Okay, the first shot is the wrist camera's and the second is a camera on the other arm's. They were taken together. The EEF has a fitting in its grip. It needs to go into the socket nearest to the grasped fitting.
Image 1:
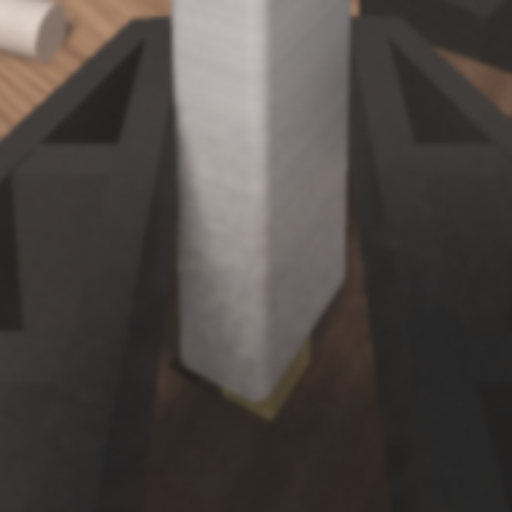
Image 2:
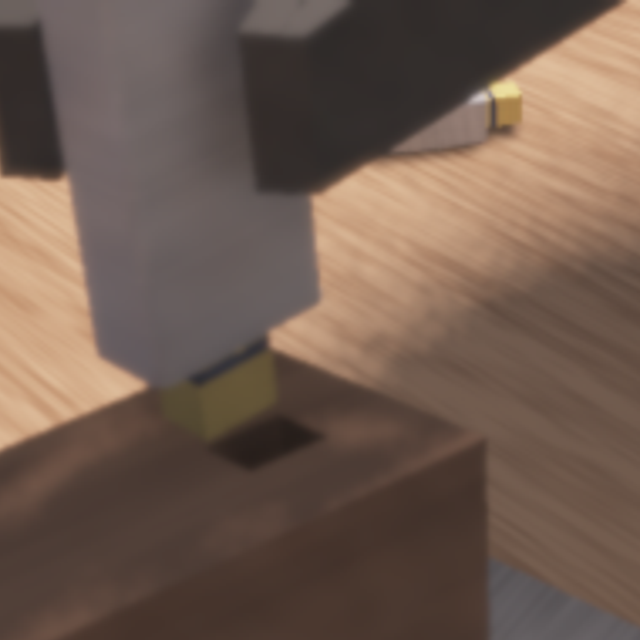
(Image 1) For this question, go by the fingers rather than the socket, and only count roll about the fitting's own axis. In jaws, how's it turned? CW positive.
+30°
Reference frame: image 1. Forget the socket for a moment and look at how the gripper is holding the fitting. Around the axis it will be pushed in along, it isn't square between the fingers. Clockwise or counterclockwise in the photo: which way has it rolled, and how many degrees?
clockwise, 30 degrees
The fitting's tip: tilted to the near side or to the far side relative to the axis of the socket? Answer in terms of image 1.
Near side
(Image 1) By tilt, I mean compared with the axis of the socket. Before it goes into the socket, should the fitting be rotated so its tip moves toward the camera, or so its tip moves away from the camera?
It should be rotated so its tip moves away from the camera.
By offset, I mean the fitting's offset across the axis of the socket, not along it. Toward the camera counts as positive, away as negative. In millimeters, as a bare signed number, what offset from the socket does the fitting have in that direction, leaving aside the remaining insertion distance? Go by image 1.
3.1
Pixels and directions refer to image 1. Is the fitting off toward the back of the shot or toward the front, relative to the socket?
Toward the front
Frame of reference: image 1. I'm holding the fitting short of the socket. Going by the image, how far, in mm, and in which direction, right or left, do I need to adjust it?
4.1 mm, left
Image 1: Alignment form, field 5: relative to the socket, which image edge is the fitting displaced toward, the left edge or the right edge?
Right edge
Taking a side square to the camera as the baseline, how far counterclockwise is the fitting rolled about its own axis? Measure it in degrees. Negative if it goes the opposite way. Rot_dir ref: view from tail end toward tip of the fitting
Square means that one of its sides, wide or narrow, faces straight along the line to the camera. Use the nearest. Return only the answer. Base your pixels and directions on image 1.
-30
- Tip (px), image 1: (266, 379)
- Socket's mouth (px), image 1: (216, 349)
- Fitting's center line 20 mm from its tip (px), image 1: (266, 167)
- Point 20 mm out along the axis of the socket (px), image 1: (213, 166)
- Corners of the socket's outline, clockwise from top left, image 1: (213, 304), (263, 332), (220, 399), (168, 367)
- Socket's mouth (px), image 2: (265, 442)
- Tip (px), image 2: (220, 410)
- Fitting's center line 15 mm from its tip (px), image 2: (194, 210)
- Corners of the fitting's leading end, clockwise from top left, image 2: (163, 418), (233, 379), (277, 402), (207, 442)
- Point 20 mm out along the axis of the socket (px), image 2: (243, 150)
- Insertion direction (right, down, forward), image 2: [0.11, 0.82, 0.57]
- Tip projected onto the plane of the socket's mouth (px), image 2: (221, 417)
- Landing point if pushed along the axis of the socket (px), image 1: (266, 384)
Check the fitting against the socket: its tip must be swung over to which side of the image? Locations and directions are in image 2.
Left
